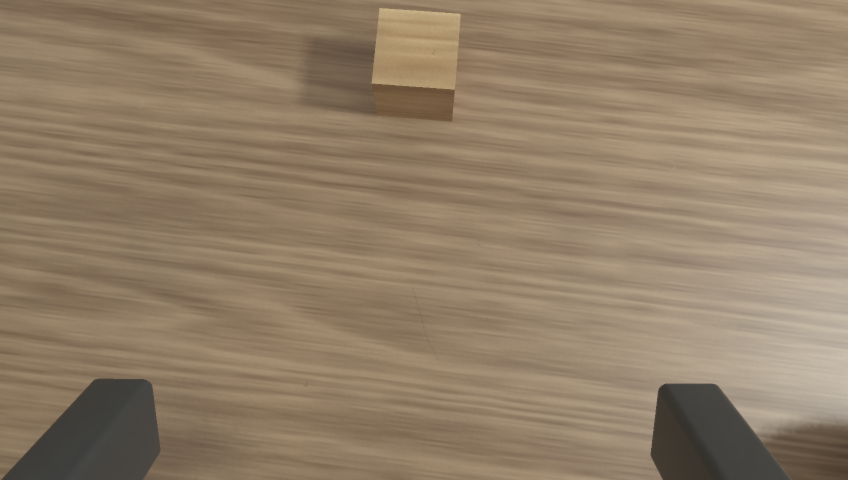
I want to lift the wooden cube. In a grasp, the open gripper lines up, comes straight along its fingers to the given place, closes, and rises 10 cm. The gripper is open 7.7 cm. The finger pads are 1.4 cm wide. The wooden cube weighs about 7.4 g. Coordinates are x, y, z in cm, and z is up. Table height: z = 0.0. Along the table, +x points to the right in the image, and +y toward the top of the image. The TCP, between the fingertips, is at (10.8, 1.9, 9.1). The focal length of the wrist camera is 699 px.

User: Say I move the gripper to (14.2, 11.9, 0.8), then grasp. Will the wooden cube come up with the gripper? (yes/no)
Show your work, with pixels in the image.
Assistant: Open fingertips: (399, 67) and (655, 68)
Their height above the table: 0.8 cm
Way in: a finger hits the wooden cube at (395, 85).
Answer: no

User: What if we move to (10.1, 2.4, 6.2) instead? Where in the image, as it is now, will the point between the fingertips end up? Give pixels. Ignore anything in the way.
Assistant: (373, 386)
